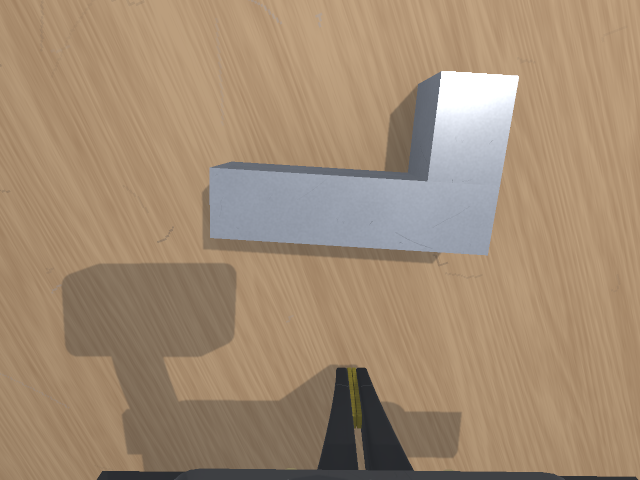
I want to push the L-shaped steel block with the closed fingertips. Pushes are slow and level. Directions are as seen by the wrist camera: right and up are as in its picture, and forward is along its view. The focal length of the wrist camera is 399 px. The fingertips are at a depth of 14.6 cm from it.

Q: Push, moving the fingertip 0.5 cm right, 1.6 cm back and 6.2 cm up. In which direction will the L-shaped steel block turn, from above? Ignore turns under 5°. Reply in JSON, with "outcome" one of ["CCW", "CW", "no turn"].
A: {"outcome": "no turn"}
